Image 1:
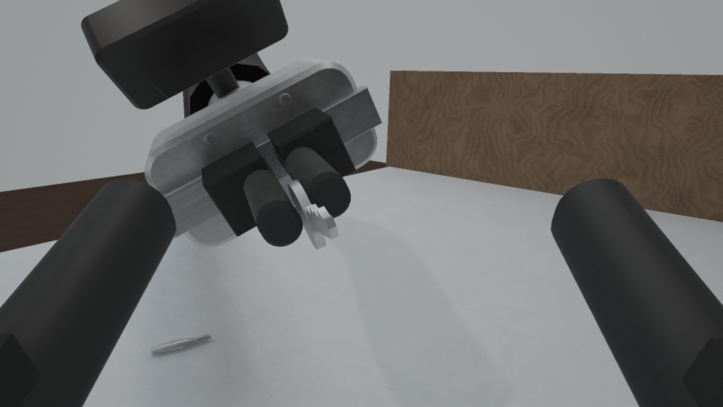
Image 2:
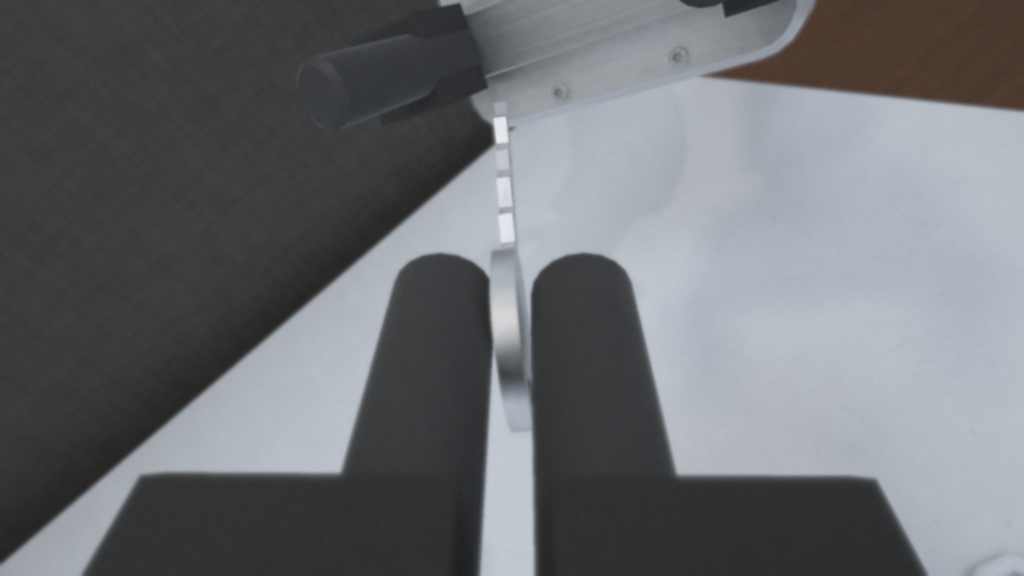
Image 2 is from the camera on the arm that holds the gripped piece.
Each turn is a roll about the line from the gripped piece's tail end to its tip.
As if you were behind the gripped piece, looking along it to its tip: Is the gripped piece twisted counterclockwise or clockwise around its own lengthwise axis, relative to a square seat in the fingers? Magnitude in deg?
counterclockwise, 6°

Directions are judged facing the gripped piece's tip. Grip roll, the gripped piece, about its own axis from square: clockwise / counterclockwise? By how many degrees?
clockwise, 6°

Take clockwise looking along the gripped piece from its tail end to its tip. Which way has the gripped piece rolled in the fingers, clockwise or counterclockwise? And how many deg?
counterclockwise, 6°

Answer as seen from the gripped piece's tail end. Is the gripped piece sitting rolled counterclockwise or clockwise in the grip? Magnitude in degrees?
counterclockwise, 6°
